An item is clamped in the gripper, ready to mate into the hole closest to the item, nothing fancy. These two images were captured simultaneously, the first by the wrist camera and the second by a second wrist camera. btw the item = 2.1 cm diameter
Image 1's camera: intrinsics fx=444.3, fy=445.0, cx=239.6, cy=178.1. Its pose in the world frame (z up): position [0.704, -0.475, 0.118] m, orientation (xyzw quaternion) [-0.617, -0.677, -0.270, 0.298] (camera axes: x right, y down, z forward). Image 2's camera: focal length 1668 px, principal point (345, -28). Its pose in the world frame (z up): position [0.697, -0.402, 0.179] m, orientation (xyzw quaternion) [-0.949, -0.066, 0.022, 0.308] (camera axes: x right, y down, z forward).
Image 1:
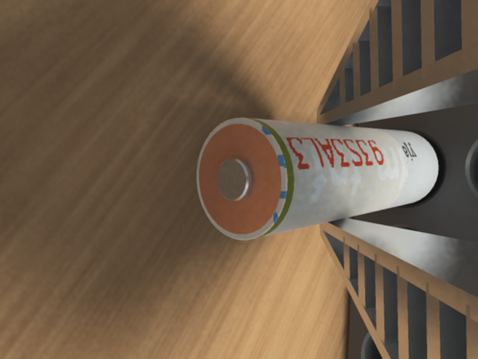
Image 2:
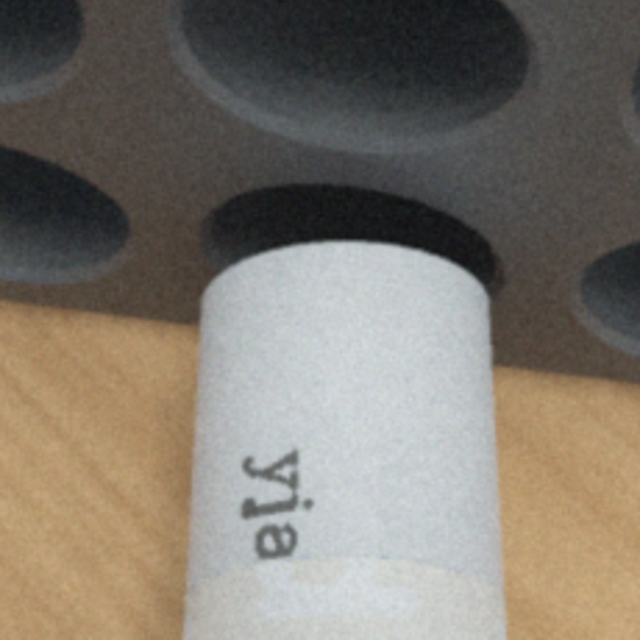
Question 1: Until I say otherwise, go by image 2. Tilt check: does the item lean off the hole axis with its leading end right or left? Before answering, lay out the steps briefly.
Leading end at (345, 304)
20 mm back along its center line: (345, 583)
If it were straight, that would be at (303, 580)
The difference has a component of 41.7 px right
At about 15.08 px/mm, that's 41.7 / 15.08 = 2.8 mm
Its rear end leans asin(2.8 / 20) = 8° that way, so its leading end points left
Answer: left

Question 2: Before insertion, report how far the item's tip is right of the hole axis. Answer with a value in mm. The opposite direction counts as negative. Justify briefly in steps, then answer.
Leading end at (345, 304), hole at (350, 260)
Gap along the axis ≈ 3.7 mm
Pushed straight in, it lands at (351, 259)
Its miss has a component of 1.0 px right
Scale that way ≈ 13.38 px/mm
Offset = 1.0 / 13.38 = 0.1 mm
Answer: 0.1

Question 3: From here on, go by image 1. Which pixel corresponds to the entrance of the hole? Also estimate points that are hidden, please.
(405, 168)

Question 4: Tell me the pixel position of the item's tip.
(400, 167)

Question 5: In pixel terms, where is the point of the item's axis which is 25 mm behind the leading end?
(360, 170)

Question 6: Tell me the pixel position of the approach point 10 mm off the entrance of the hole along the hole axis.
(390, 164)

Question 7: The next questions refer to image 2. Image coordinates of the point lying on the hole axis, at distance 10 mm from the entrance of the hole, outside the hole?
(331, 387)

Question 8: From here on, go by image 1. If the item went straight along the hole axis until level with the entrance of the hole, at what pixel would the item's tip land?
(406, 169)

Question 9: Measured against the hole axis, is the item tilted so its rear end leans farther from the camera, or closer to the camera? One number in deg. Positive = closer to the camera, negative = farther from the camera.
3

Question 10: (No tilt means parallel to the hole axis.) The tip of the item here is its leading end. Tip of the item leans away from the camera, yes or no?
Yes

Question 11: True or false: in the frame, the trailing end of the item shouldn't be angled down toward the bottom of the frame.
True

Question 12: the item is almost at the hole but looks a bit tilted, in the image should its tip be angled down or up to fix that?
its tip should be angled down.
